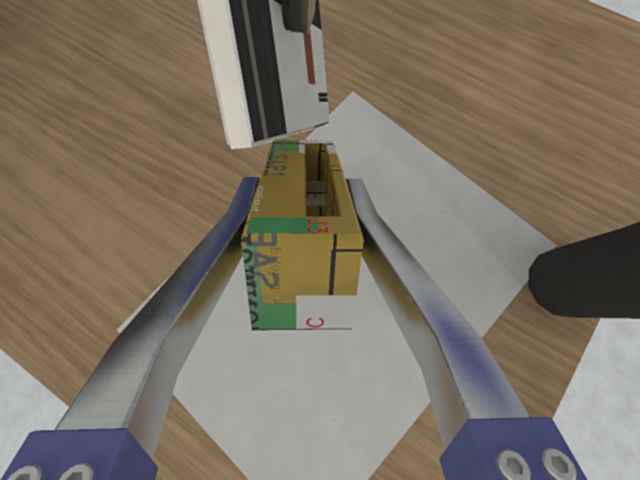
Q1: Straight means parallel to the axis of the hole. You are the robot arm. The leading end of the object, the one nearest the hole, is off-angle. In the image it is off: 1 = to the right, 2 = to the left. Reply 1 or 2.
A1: 1

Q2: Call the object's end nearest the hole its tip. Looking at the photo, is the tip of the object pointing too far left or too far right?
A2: It's pointing too far right.

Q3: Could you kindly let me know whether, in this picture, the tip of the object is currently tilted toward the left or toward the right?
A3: The tip is tilted toward the right.

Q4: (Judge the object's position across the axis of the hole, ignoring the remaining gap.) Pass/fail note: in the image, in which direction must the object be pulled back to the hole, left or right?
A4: Right

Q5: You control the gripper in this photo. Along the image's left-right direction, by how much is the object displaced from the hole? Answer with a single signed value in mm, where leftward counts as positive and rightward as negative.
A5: +11.1 mm

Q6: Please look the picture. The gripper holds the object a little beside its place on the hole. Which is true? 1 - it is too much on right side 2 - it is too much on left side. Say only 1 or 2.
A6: 2

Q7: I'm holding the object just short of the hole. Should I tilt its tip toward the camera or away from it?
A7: Away from the camera.

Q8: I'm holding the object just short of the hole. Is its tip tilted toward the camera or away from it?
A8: Toward the camera.

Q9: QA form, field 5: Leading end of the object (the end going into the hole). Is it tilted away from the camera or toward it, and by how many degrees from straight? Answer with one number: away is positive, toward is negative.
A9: -10.0°
